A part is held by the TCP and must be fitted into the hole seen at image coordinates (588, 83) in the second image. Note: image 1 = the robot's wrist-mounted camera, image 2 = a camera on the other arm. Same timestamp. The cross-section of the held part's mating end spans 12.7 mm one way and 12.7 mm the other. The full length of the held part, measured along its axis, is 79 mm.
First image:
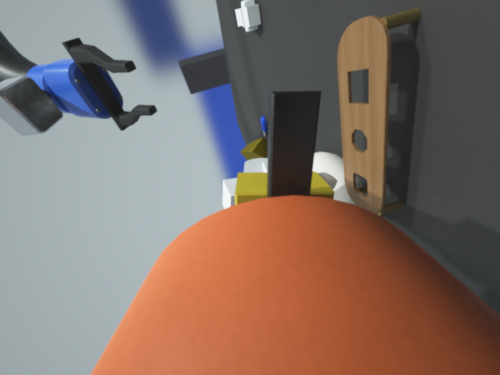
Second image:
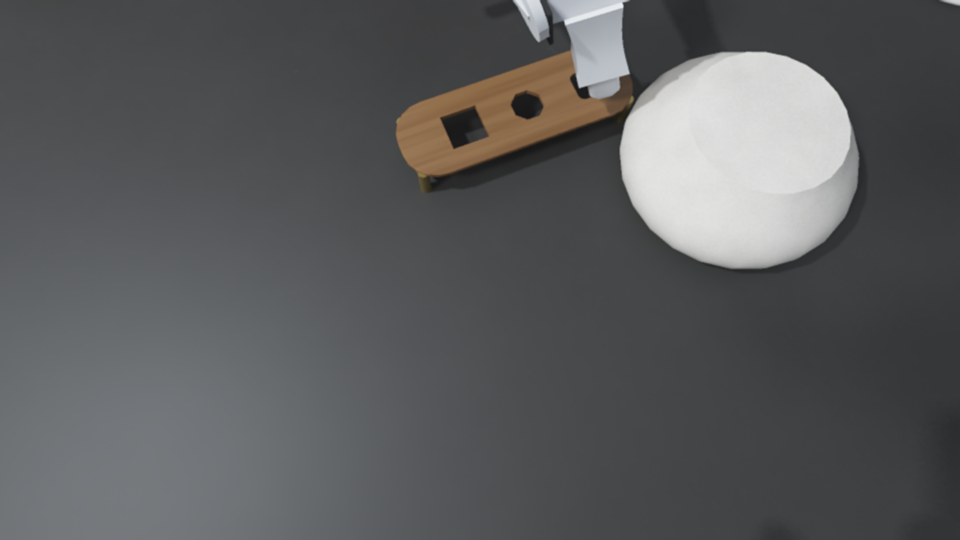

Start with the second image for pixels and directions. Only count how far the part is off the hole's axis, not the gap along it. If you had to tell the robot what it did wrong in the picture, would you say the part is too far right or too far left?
I'd say it's too far right.
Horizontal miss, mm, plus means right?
7.5 mm
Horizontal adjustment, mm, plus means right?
-7.5 mm
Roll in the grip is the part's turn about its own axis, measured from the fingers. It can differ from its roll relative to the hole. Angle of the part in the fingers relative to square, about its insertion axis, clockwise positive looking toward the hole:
+15.3°
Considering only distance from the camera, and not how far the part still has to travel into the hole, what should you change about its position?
Move it farther from the camera
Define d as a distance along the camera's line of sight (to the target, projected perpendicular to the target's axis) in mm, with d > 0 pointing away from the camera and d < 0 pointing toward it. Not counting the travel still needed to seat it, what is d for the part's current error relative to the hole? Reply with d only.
-10.3
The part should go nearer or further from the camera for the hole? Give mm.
Further, 10.3 mm.
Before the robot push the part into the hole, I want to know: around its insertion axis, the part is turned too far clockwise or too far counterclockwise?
Too far clockwise
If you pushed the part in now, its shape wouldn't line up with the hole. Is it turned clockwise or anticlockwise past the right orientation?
It's turned clockwise past it.
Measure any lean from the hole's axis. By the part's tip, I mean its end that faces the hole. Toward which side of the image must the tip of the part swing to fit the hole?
Left
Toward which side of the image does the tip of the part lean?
Right
